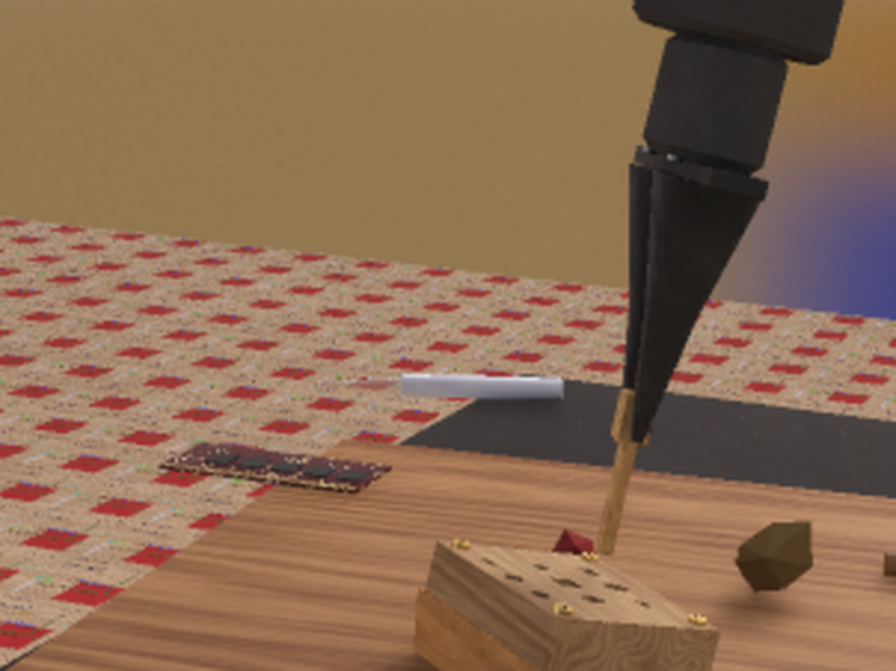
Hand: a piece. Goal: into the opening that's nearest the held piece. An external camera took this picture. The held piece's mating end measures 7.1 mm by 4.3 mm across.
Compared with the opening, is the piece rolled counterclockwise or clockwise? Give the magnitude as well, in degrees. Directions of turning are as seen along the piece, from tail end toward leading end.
Can't tell exactly from this view: somewhere between 34 degrees clockwise and 28 degrees counterclockwise. I'd look again from closer, or from another side.
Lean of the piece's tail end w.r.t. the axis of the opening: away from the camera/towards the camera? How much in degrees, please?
Hard to tell from this view: somewhere between 6 degrees towards and 22 degrees away. A closer look or another angle would help.
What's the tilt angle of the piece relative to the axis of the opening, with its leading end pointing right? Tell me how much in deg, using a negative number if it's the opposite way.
+1
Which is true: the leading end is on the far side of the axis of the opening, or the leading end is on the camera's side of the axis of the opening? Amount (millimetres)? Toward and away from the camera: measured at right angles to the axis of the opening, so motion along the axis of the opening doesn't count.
Unclear from this view: probably between 15.0 mm to the camera's side and 4.0 mm to the far side. I'd look again from closer, or from another side.
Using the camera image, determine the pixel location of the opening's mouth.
(589, 571)
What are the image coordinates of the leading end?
(603, 552)
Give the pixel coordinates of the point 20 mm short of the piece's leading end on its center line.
(617, 491)
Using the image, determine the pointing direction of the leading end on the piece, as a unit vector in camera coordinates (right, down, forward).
[-0.22, 0.97, 0.01]
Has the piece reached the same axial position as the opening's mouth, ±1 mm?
No
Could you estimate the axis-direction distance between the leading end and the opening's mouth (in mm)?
6.7
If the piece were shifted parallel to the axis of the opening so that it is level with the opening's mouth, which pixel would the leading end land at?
(598, 573)
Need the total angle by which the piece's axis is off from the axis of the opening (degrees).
5
